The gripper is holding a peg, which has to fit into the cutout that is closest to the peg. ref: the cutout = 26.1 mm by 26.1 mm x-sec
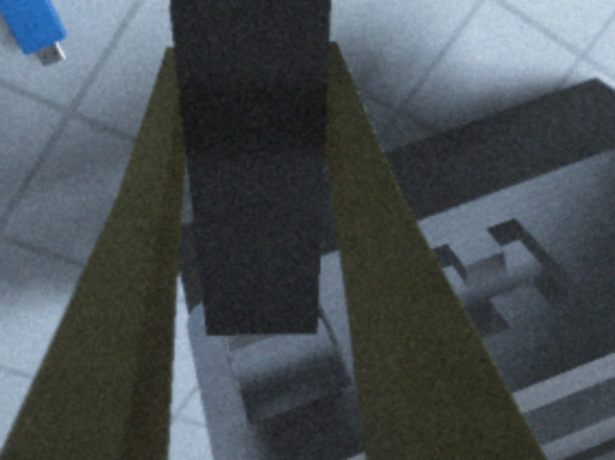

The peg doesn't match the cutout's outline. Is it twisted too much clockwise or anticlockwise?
clockwise
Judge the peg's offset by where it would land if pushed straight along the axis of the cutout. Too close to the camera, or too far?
Too far.
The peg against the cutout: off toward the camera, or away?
away
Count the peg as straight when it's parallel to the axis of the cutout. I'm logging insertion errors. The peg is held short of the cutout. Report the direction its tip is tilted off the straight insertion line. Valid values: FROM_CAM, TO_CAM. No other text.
FROM_CAM
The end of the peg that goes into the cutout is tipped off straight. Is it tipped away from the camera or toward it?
away
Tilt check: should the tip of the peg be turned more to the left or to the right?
right
